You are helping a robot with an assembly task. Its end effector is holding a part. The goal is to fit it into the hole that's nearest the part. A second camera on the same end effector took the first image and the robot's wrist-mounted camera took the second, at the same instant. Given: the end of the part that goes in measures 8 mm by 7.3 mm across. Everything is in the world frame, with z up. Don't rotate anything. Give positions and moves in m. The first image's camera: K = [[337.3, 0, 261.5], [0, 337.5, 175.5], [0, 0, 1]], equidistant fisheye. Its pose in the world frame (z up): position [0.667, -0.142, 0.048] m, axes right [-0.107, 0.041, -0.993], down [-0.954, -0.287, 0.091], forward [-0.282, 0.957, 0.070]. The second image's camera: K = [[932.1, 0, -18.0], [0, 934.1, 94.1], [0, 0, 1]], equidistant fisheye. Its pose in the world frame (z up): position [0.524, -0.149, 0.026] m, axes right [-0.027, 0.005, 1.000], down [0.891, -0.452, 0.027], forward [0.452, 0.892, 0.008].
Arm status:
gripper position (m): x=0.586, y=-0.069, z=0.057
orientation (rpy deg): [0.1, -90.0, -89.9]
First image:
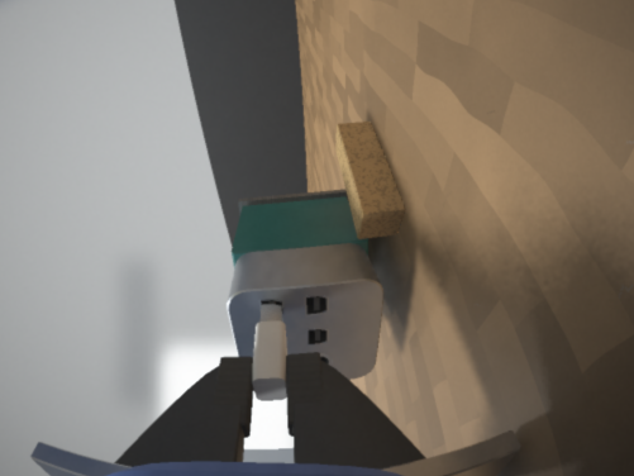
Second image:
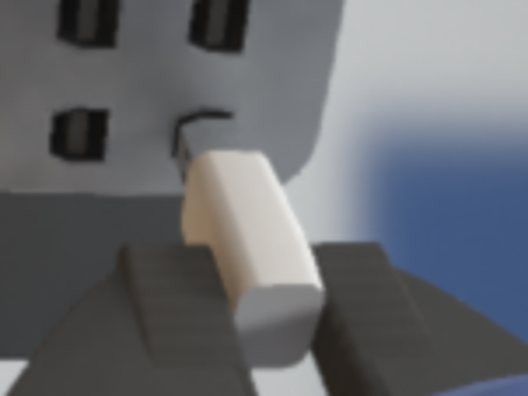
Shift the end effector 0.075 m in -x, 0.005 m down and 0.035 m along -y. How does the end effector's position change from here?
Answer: x=-0.075, y=-0.035, z=-0.005
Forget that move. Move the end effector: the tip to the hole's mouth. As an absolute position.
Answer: x=0.586, y=-0.067, z=0.057
